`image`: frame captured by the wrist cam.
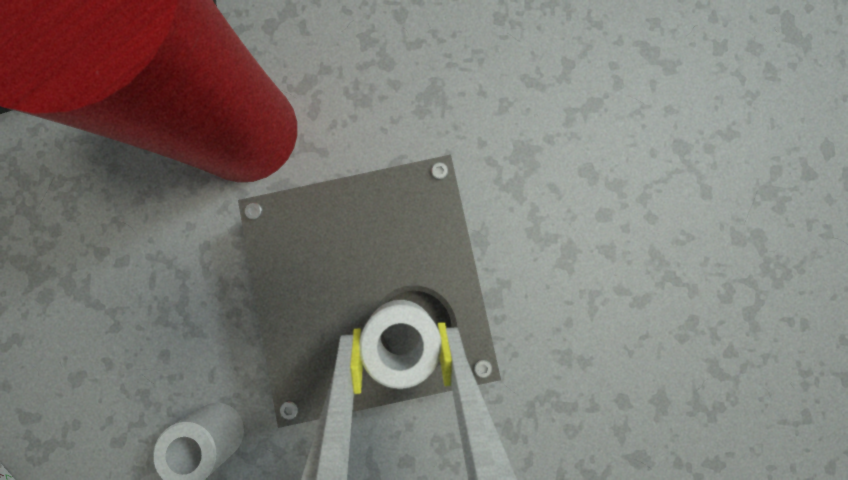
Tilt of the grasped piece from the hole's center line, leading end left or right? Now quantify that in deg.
left, 5°

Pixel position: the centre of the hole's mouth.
(413, 329)

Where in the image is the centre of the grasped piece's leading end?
(400, 334)

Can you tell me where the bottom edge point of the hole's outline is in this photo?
(413, 368)

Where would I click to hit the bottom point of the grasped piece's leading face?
(399, 370)

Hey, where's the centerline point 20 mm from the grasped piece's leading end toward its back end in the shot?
(400, 345)

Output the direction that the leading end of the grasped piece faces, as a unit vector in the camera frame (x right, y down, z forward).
[-0.07, 0.09, 0.99]

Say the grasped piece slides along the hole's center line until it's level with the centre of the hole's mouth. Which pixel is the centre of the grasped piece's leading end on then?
(401, 332)
